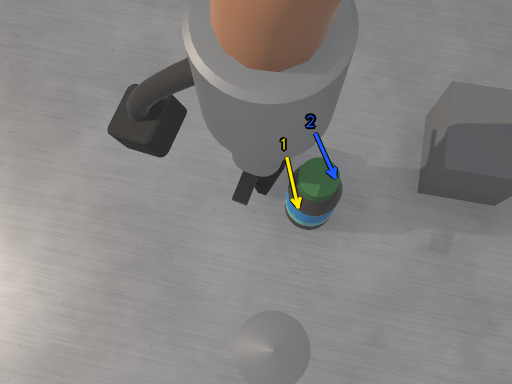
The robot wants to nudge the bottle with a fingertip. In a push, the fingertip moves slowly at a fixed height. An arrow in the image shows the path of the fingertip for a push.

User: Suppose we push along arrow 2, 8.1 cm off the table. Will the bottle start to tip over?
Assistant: Yes.
